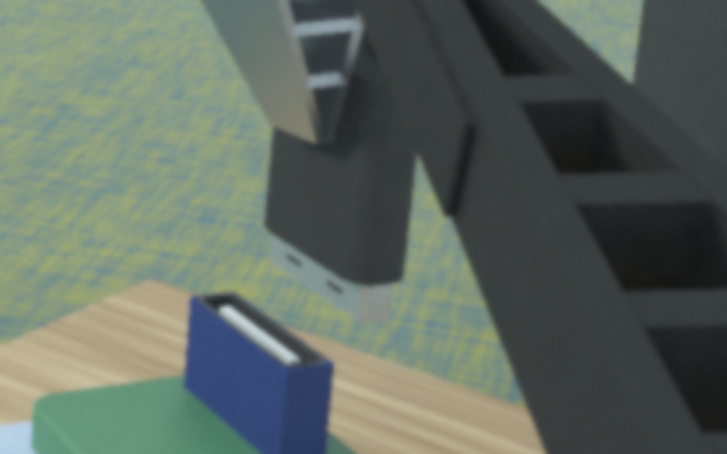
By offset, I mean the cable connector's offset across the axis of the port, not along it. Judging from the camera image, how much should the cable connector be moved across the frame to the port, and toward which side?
11 mm toward the left
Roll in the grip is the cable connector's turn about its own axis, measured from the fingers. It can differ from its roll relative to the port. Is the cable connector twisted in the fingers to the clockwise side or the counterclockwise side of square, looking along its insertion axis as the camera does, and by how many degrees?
the clockwise side, 7 degrees
